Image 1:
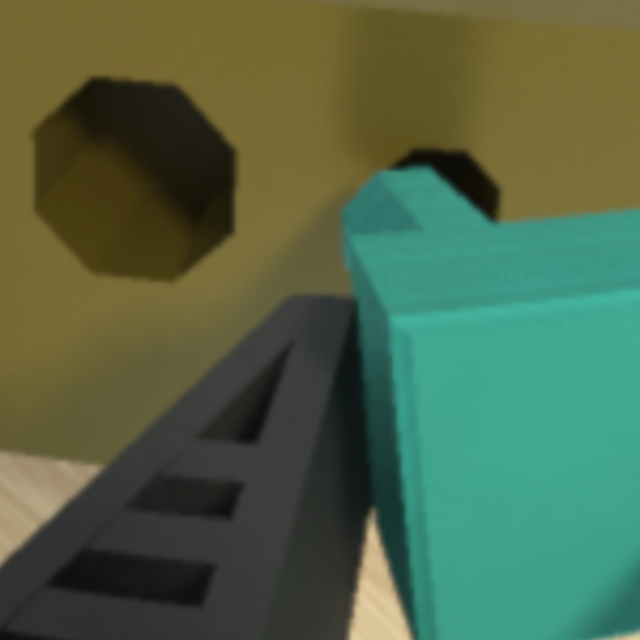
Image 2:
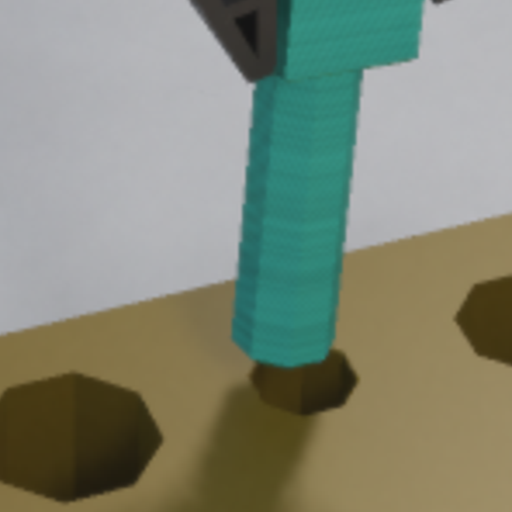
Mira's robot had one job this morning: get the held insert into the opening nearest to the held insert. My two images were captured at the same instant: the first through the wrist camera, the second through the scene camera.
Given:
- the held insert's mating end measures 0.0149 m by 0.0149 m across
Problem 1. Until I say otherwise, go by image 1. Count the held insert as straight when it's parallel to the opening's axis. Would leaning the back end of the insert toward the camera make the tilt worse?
Yes
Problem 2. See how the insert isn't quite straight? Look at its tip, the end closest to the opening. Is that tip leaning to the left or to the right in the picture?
Left
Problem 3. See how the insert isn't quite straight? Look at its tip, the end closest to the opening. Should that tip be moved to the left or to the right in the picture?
Right
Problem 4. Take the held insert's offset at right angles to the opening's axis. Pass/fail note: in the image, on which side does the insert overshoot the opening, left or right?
Left
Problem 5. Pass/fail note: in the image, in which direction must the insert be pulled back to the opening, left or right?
Right
